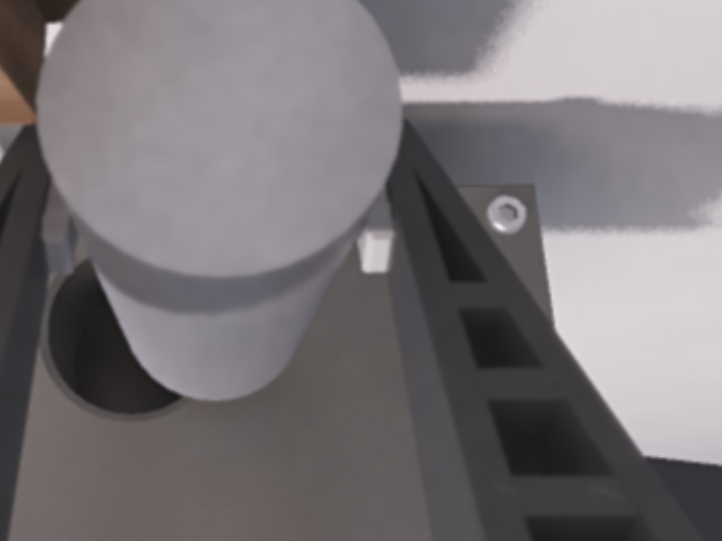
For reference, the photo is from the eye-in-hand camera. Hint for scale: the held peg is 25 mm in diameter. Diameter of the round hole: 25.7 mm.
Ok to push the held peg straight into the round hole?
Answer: Not yet. Move the held peg 12.1 mm left. Then guide it straight in.
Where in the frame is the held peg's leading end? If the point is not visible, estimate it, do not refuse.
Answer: (214, 305)
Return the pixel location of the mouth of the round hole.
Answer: (133, 323)
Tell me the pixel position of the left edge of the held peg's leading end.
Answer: (122, 305)
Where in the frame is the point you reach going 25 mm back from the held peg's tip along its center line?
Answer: (215, 259)
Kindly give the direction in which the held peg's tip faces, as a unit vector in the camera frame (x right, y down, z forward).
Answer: [0.00, 0.36, 0.93]
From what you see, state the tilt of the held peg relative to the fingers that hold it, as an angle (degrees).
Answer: 59
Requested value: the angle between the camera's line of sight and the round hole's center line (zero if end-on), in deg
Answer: 14
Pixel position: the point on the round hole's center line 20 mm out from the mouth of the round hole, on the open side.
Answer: (120, 289)
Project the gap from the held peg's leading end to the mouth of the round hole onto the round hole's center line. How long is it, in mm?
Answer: Can't tell exactly when looking along the axis: roughly 3 to 18 mm. A look from the side would settle it.
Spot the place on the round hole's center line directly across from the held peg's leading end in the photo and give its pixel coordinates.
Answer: (125, 303)
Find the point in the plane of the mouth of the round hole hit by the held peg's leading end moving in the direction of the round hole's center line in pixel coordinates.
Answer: (214, 325)
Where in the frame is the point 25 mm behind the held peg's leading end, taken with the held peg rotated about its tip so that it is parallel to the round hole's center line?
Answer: (214, 251)
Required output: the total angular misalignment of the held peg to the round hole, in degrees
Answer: 2
